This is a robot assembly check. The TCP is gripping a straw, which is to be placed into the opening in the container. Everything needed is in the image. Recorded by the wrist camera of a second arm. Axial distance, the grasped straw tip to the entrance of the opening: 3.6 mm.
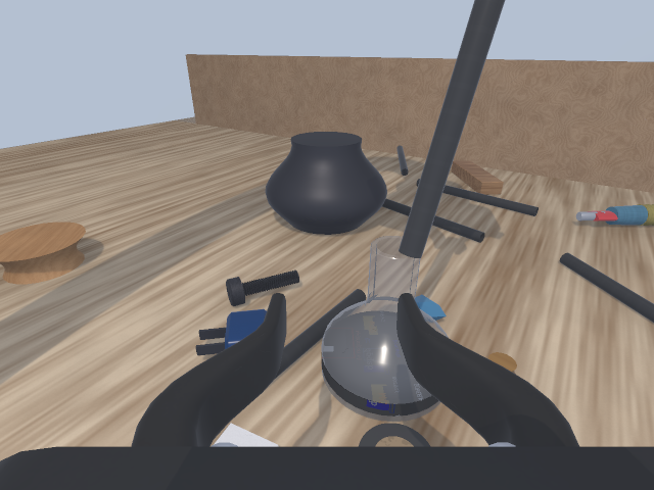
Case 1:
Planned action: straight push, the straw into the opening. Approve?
Not yet. Tilt the straw's top 10 degrees left and 13 degrees toward the camera, pivoting on its lower end. Move the straw 6.3 mm left and 12.6 mm away from the camera. Then guide it straight in.
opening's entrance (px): (396, 246)
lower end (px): (409, 253)
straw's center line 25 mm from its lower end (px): (427, 196)
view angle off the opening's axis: 63 degrees
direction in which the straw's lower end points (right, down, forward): [-0.23, 0.93, 0.29]
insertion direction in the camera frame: [0.00, 0.89, 0.46]
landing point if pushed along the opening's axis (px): (409, 261)
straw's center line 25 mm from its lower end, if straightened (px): (416, 198)
